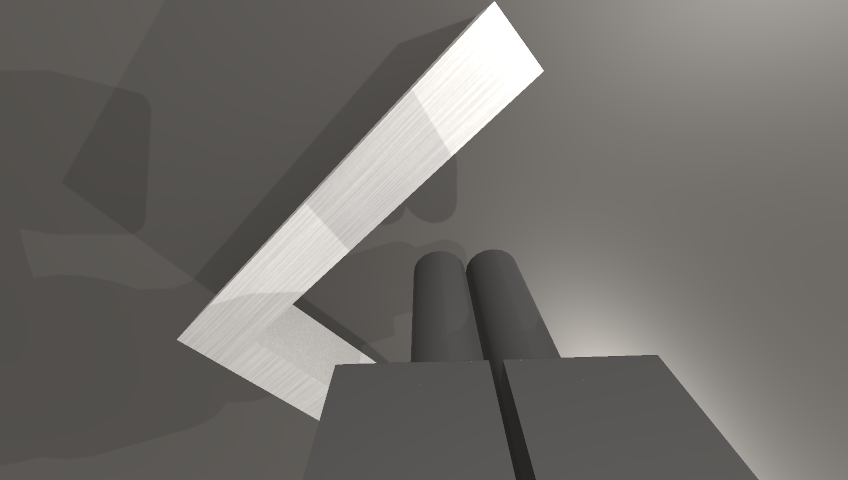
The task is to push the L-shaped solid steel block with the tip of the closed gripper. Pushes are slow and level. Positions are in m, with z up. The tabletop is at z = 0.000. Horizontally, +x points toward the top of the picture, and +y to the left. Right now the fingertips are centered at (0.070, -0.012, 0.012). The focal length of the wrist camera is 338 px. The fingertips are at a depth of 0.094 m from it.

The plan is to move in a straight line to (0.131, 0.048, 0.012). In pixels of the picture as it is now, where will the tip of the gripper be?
(171, 24)

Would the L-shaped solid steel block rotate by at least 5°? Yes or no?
Yes

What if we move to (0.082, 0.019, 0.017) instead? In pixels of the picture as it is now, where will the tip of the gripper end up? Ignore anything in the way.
(348, 254)

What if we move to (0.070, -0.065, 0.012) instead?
(654, 282)

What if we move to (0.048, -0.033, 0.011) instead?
(527, 339)
